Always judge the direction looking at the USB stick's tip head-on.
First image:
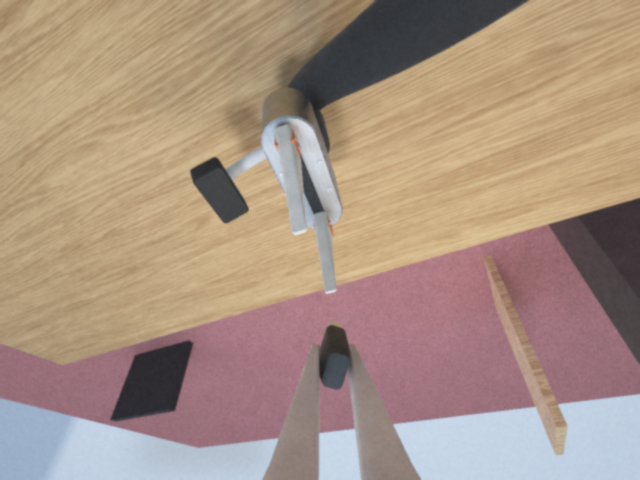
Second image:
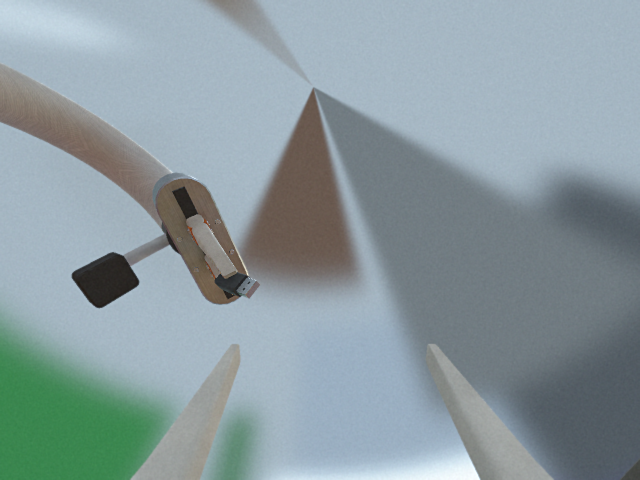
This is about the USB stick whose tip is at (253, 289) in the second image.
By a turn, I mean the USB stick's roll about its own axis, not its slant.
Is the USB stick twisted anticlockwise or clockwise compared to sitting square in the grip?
Anticlockwise
